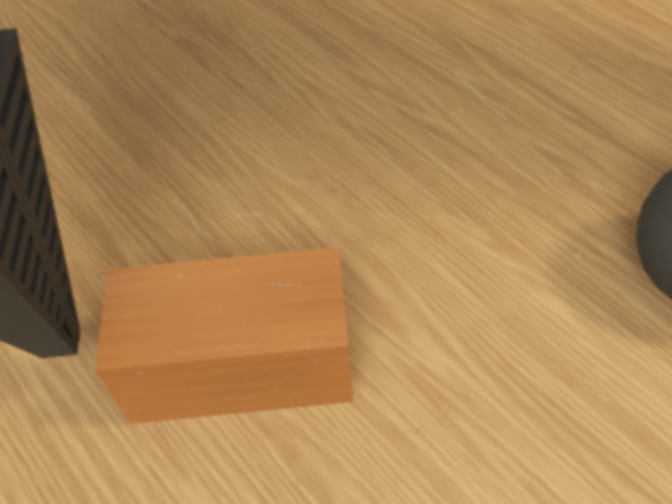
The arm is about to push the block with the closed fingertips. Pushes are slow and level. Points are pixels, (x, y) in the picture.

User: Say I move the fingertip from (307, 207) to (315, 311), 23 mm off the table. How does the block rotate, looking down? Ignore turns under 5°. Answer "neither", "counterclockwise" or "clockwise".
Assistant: clockwise
